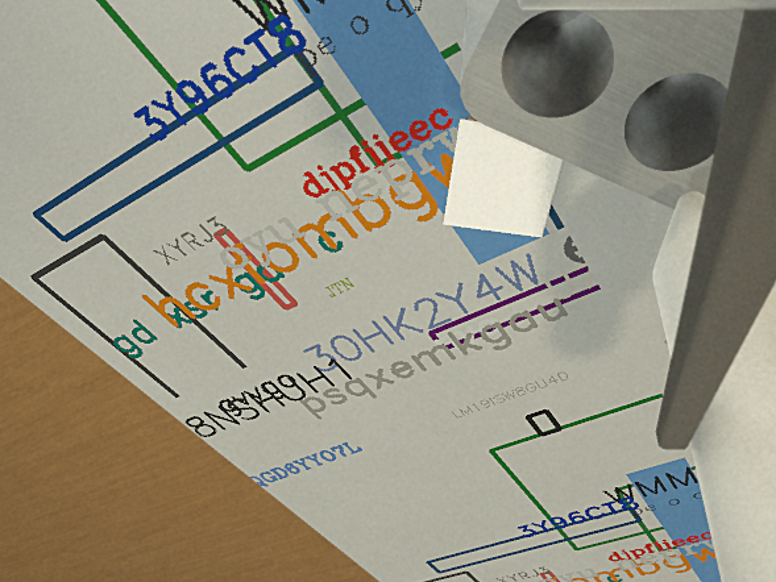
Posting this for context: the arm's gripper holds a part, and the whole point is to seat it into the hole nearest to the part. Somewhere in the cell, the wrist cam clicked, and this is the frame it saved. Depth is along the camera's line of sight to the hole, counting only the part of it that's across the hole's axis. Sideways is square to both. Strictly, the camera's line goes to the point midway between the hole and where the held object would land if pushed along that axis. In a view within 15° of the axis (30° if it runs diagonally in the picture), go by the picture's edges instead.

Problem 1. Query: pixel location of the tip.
(690, 201)
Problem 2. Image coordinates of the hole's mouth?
(678, 124)
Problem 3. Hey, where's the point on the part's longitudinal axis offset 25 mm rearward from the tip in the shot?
(713, 280)
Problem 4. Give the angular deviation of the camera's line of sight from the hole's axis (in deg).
32
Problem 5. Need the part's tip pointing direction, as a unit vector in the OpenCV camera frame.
[0.00, -0.81, 0.58]
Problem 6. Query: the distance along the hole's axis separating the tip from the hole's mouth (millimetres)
14.5
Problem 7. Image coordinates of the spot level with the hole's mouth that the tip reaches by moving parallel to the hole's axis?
(681, 165)
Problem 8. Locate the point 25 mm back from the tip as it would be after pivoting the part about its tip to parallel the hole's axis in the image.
(707, 273)
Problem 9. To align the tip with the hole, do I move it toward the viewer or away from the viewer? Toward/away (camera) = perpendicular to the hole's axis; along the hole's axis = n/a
toward
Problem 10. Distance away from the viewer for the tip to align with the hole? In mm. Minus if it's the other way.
-10.8
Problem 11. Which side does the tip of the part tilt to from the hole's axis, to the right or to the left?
left
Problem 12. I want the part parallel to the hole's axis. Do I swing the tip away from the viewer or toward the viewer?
away
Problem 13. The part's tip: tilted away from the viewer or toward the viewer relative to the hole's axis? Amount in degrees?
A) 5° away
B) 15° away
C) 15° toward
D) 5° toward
D
